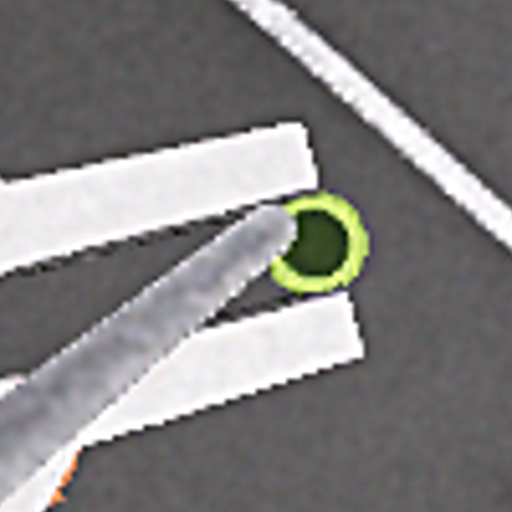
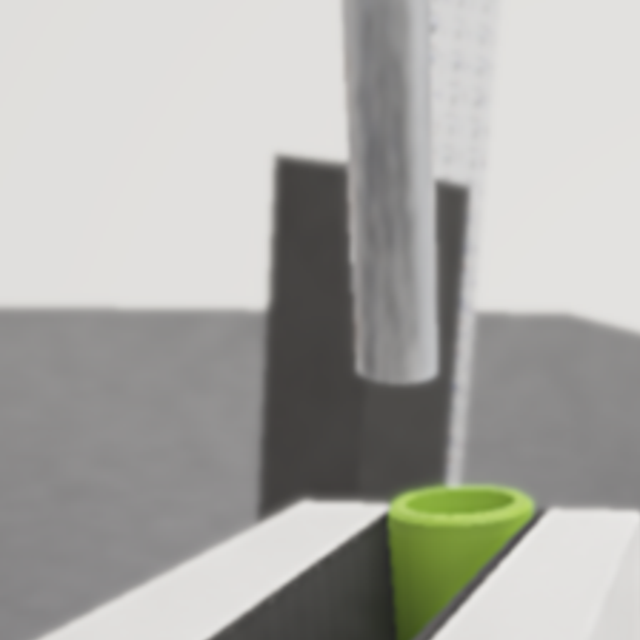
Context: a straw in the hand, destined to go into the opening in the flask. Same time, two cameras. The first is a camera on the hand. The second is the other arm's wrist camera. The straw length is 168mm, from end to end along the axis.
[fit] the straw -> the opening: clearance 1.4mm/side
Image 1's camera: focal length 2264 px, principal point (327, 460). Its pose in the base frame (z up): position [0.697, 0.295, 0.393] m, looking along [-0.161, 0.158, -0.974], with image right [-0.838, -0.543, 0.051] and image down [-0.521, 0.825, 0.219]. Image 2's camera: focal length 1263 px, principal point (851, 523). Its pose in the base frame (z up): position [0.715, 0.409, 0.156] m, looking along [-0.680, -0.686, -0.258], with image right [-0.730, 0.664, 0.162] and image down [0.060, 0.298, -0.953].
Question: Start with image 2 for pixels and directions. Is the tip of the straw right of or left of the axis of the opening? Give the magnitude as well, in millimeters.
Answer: 4.1 mm left

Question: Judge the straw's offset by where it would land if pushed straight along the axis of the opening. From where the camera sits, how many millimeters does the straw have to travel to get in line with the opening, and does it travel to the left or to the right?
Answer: 4.1 mm, to the right

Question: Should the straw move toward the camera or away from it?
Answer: away

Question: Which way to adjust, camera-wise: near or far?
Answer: Far.

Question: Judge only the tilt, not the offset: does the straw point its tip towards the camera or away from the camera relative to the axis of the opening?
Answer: away
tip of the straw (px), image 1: (270, 229)
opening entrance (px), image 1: (314, 243)
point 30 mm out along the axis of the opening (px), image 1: (314, 243)
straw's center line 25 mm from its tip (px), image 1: (228, 263)
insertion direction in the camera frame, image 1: [-0.01, -0.09, 1.00]
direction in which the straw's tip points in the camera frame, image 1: [0.15, -0.24, 0.96]
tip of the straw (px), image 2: (397, 369)
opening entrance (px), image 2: (461, 501)
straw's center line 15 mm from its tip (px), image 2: (391, 170)
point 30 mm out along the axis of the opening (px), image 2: (438, 116)
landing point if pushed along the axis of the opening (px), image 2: (407, 514)
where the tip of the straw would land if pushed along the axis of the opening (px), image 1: (272, 229)
